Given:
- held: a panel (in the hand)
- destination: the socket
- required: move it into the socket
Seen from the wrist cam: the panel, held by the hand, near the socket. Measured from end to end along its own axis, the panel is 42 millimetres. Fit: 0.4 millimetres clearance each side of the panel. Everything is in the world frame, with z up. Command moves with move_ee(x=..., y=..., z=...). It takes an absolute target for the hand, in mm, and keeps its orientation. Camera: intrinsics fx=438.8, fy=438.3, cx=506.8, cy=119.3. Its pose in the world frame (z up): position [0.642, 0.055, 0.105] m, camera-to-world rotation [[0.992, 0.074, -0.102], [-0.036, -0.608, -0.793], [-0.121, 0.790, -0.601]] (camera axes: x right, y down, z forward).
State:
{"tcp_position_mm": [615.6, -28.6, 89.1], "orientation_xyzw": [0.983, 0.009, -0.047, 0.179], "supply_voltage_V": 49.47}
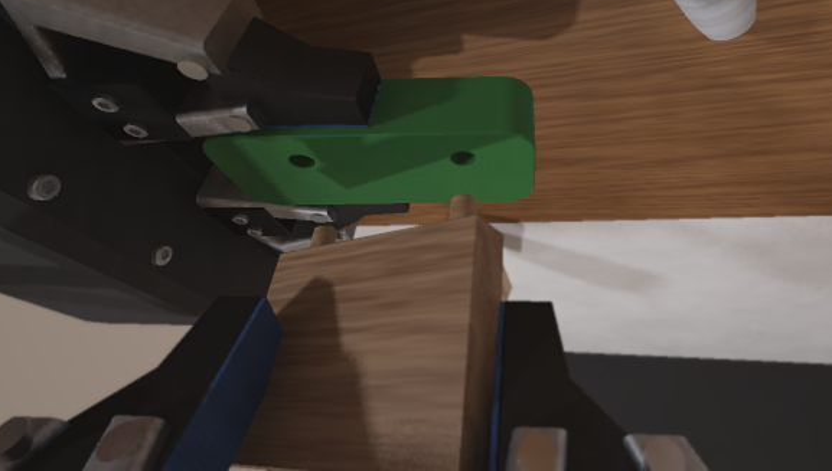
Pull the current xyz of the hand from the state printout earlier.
[615.6, -28.6, 89.1]

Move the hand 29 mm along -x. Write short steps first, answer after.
Now at [615.6, -28.6, 89.1]
Move by [-29.0, 0.0, 0.0]
x: 615.6 - 29.0 = 586.6
y: -28.6 + 0.0 = -28.6
z: 89.1 + 0.0 = 89.1
Final answer: move_ee(x=586.6, y=-28.6, z=89.1)
